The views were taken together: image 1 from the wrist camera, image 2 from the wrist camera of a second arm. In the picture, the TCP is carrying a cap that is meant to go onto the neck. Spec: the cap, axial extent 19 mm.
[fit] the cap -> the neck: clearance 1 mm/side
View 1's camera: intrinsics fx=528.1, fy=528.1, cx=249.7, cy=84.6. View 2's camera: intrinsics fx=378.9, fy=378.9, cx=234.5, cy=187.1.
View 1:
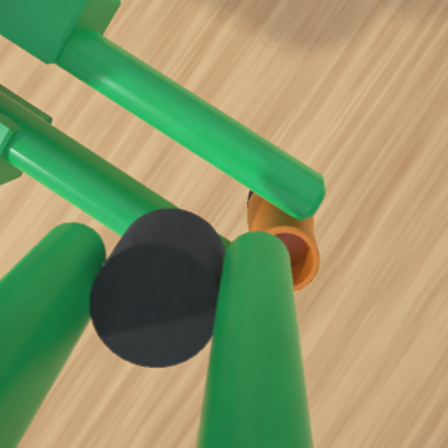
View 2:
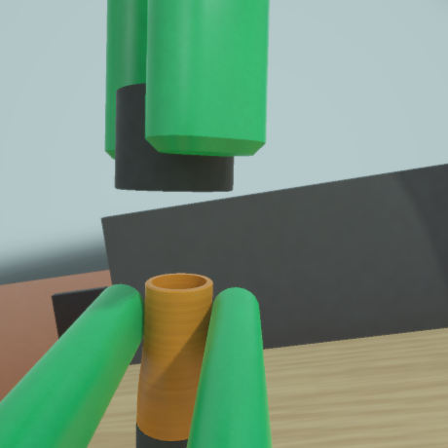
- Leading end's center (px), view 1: (171, 260)
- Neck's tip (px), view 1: (284, 260)
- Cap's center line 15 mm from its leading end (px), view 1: (158, 295)
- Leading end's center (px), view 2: (175, 189)
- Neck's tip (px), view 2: (179, 281)
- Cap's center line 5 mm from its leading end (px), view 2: (175, 165)
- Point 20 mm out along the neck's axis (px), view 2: (180, 211)
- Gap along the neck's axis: 27 mm
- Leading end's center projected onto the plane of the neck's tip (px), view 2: (172, 318)
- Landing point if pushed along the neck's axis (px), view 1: (188, 216)
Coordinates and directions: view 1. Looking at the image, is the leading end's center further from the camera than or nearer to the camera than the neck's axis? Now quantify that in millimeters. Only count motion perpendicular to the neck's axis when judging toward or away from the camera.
Nearer, 9 mm
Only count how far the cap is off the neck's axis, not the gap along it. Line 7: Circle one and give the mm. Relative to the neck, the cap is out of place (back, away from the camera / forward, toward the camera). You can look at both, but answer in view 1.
Forward, toward the camera, 9 mm
